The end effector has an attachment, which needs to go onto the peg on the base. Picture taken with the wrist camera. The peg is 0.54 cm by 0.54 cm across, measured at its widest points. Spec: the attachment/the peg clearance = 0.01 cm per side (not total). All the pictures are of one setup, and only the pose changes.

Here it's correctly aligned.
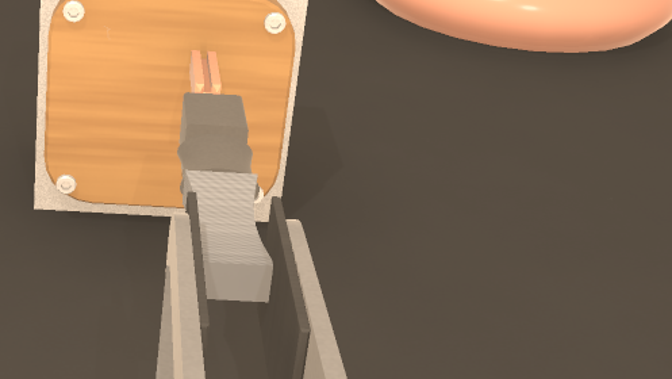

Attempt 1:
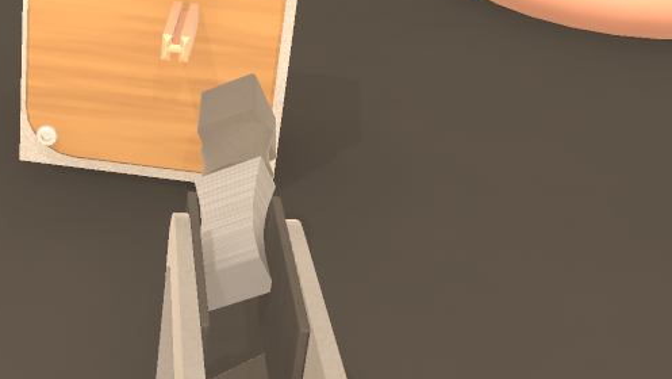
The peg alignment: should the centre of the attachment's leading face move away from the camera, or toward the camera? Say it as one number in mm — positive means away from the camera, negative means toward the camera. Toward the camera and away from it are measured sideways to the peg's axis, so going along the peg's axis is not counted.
-8
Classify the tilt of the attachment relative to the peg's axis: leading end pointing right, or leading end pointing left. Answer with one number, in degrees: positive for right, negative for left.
-3.5
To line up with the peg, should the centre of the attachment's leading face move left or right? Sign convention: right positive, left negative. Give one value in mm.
-15
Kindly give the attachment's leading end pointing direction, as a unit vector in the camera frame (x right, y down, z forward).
[0.11, -0.51, 0.85]
